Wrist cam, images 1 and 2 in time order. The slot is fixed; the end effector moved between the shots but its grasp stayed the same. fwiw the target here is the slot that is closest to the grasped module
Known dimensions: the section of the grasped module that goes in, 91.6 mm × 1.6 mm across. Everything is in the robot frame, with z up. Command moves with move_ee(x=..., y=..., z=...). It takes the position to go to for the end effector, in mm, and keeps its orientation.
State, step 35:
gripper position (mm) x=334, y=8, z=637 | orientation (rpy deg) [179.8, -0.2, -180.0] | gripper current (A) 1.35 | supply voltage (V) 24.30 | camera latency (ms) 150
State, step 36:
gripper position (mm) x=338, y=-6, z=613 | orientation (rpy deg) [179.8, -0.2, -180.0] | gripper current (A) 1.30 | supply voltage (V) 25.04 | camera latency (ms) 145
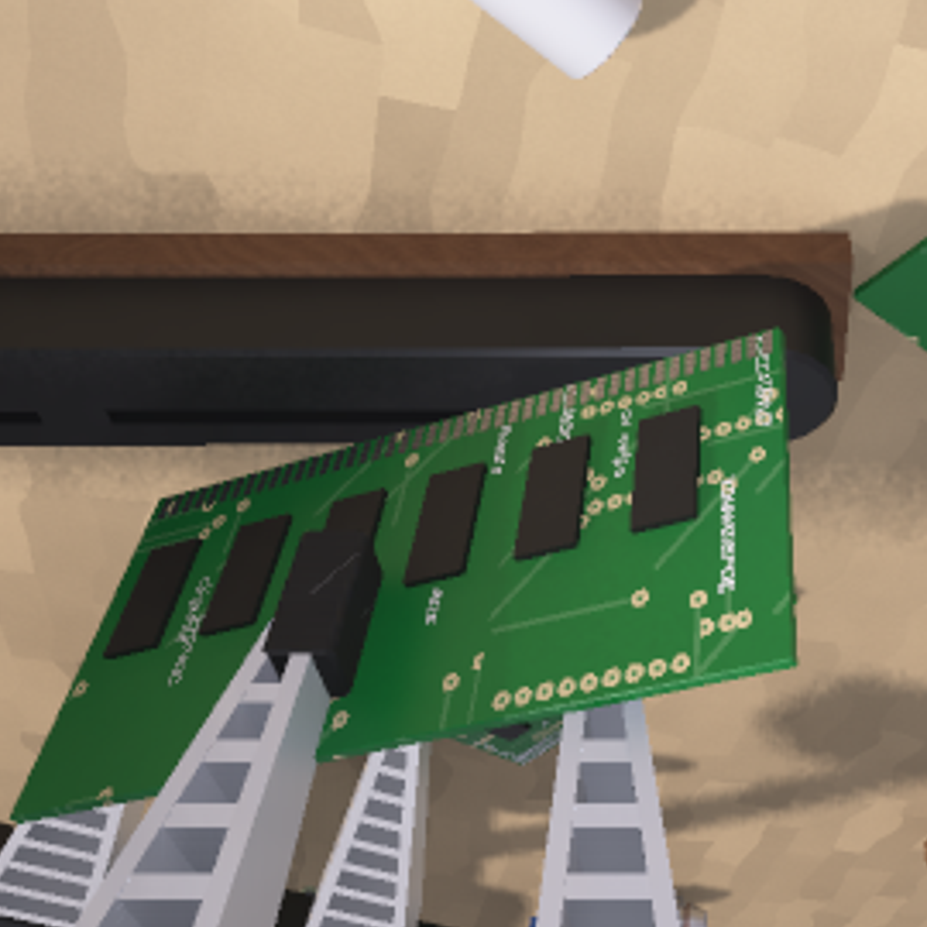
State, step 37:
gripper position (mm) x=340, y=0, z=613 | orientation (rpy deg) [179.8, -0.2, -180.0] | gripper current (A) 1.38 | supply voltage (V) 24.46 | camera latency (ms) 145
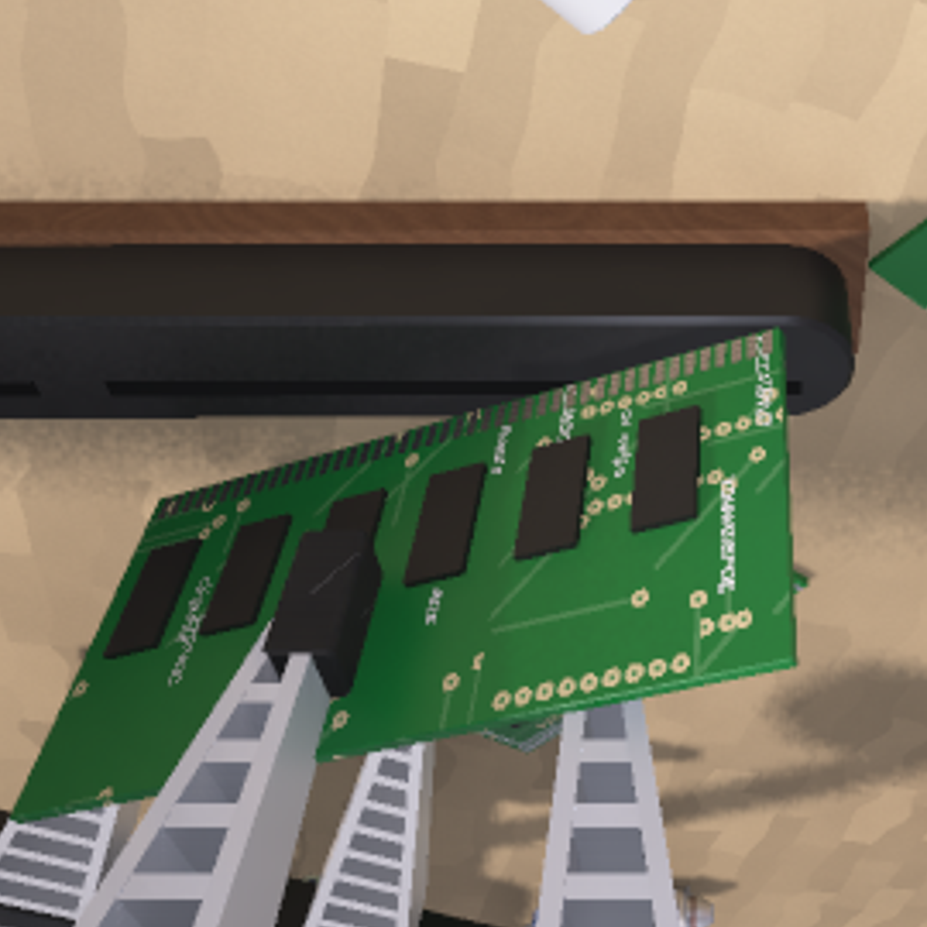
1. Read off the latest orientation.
[179.8, -0.2, -180.0]
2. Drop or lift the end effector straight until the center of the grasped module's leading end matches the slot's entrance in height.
move_ee(x=340, y=0, z=607)
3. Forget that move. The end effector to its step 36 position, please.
move_ee(x=338, y=-6, z=613)
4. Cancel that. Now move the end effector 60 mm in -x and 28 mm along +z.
move_ee(x=280, y=0, z=641)
